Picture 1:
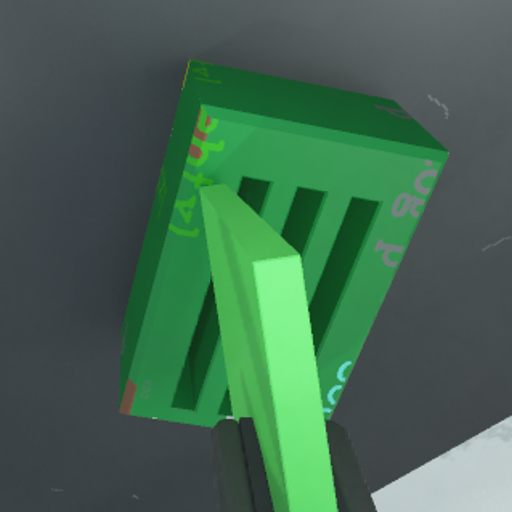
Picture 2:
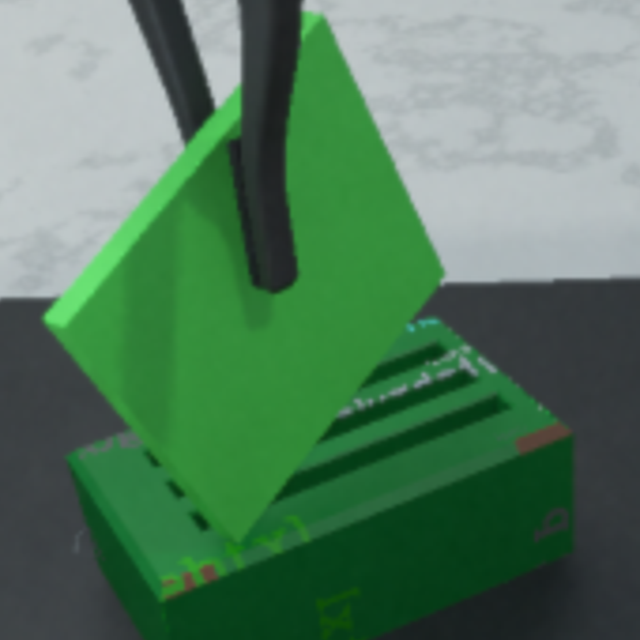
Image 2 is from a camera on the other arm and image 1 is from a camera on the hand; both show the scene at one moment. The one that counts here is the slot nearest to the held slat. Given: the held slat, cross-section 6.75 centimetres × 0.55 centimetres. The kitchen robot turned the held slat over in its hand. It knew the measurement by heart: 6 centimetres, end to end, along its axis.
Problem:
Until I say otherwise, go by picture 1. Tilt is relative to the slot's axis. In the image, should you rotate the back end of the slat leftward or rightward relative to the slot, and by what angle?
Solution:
Leftward, 4°

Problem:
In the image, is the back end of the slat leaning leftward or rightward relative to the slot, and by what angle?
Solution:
Rightward, 4°

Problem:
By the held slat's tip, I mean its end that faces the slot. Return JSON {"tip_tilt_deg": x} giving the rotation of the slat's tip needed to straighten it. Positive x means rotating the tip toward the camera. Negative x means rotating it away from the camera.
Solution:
{"tip_tilt_deg": 21}

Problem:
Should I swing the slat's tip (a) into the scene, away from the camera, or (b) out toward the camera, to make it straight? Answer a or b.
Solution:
b

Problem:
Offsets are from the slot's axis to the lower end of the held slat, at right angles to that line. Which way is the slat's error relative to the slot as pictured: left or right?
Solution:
Right

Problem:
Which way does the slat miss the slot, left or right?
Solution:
right

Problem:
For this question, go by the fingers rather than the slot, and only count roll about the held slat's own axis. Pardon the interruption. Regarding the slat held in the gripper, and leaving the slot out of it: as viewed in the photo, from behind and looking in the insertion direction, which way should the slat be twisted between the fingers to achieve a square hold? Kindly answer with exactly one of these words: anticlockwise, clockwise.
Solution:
clockwise

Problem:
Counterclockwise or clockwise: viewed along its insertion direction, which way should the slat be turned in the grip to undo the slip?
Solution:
It should be turned clockwise in the grip.

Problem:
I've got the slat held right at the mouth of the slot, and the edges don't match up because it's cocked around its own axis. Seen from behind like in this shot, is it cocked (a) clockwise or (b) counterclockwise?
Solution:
b

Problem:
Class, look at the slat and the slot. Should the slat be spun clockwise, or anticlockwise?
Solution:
clockwise

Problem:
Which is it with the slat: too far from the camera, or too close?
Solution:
Too close to the camera, 0.9 mm.
